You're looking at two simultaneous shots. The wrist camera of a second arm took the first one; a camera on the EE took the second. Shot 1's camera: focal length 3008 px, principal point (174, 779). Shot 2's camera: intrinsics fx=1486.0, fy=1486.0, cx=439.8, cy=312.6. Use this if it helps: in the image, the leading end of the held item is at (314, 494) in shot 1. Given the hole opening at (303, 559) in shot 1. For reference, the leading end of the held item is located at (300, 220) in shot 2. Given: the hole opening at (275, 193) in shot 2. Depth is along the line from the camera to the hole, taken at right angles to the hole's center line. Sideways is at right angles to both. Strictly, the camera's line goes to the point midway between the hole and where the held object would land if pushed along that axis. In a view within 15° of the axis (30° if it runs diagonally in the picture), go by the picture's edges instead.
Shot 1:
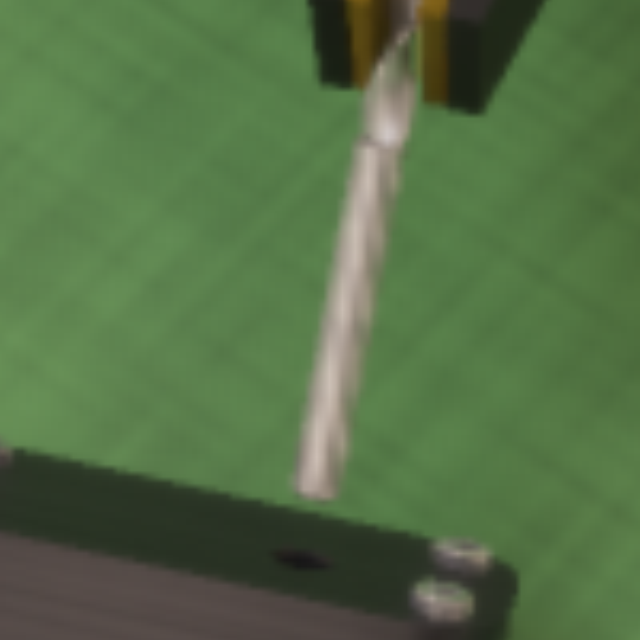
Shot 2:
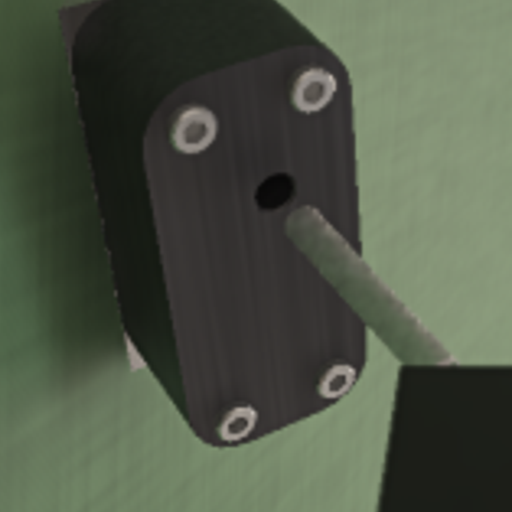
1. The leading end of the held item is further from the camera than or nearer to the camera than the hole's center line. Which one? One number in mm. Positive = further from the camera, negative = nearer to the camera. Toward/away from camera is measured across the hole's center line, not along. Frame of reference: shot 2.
+0.1
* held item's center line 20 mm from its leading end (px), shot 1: (358, 265)
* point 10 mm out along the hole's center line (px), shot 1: (324, 448)
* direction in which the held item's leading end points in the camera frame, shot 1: [-0.16, 0.91, 0.37]
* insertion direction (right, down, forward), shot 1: [-0.16, 0.91, 0.37]
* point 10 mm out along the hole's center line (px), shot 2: (317, 239)
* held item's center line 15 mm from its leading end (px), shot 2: (366, 294)
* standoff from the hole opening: 5.9 mm
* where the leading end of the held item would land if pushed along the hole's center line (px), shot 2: (275, 194)
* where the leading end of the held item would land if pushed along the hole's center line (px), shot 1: (302, 559)

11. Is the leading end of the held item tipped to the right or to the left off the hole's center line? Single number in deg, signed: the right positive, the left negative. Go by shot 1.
0
